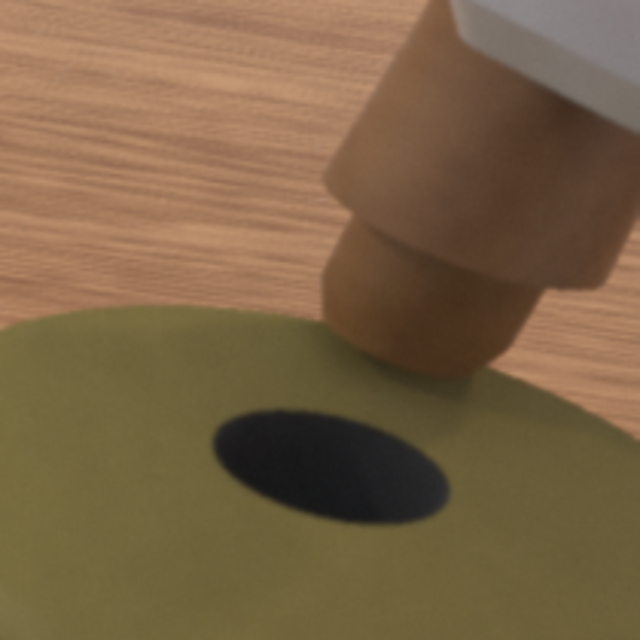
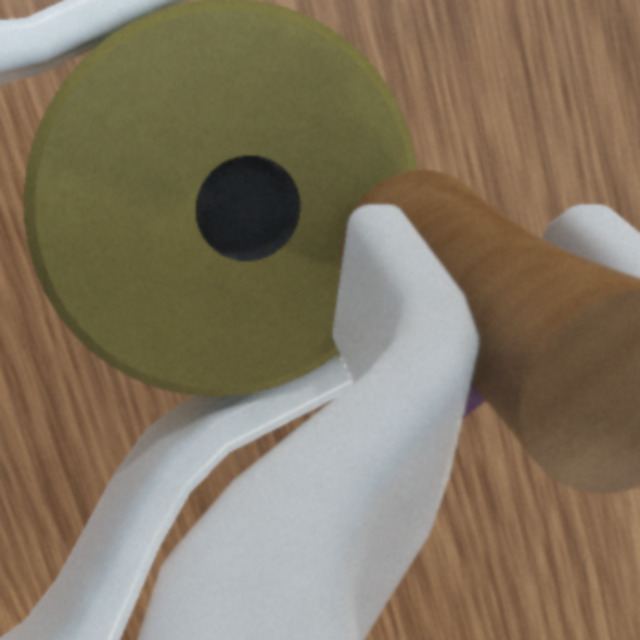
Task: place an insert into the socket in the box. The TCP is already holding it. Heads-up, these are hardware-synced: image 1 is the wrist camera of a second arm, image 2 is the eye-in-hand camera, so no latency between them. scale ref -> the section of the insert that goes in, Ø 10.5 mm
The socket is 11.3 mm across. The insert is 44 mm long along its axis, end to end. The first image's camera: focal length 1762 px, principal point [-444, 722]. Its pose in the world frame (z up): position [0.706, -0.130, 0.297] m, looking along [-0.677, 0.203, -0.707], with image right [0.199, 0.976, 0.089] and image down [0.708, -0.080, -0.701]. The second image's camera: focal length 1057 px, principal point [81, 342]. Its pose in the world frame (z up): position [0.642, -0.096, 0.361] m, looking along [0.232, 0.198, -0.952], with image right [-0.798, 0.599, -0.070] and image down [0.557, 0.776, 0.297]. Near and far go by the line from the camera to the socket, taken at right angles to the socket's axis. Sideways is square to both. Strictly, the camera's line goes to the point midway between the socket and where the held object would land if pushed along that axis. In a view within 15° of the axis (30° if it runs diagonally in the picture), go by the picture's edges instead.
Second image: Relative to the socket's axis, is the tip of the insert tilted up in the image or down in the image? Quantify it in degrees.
Up, 8°

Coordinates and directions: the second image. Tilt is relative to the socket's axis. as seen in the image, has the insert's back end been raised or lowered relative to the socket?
it's been lowered.

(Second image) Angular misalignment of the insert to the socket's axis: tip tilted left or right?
Left

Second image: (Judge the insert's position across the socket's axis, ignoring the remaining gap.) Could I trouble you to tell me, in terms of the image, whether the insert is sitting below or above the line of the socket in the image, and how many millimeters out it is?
Below, 2 mm

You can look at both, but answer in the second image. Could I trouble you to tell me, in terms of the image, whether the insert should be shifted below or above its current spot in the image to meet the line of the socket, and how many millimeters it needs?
Above, 2 mm
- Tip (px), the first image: [398, 338]
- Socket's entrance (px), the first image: [329, 464]
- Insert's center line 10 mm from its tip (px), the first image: [496, 163]
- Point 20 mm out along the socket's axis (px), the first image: [483, 50]
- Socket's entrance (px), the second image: [248, 208]
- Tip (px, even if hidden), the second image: [389, 227]
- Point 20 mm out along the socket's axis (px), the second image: [287, 230]
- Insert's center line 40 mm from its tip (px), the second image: [593, 369]
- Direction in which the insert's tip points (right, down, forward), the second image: [-0.09, -0.36, 0.93]
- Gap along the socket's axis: 1 mm
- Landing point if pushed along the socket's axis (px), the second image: [387, 226]
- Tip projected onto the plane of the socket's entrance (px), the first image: [392, 352]
